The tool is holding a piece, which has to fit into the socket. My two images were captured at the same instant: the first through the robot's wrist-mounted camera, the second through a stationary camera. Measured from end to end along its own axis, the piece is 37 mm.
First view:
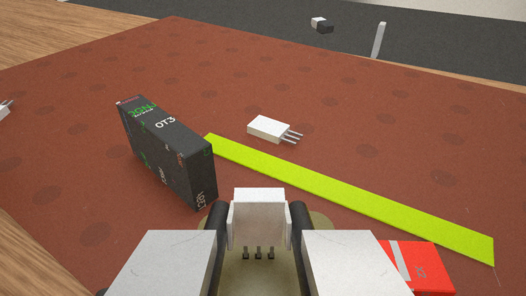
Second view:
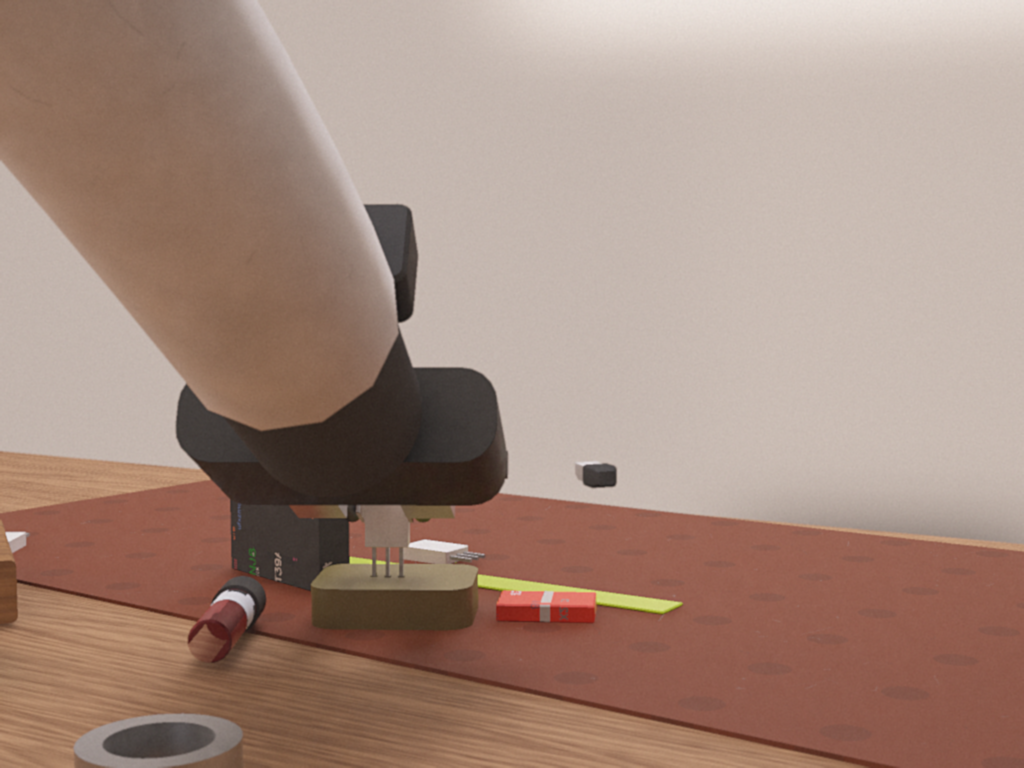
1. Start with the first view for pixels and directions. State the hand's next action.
It's lined up and straight, so guide it straight in.
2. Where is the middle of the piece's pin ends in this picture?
[258, 255]
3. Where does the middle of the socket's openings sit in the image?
[258, 256]
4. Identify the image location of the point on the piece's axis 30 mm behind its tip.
[259, 207]
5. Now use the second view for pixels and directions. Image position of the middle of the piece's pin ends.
[387, 575]
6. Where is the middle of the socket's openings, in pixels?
[387, 576]
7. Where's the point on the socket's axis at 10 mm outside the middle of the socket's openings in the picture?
[387, 550]
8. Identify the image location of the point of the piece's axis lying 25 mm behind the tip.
[387, 510]
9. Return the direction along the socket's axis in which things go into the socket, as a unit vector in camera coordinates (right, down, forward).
[0.01, 1.00, 0.08]
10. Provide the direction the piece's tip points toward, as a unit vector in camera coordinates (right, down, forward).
[0.00, 1.00, 0.08]
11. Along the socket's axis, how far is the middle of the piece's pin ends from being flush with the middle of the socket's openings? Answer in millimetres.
0.2 mm
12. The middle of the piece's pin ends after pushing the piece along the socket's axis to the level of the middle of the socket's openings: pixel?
[387, 576]
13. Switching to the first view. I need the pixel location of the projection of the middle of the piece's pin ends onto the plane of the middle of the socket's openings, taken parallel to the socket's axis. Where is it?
[258, 255]
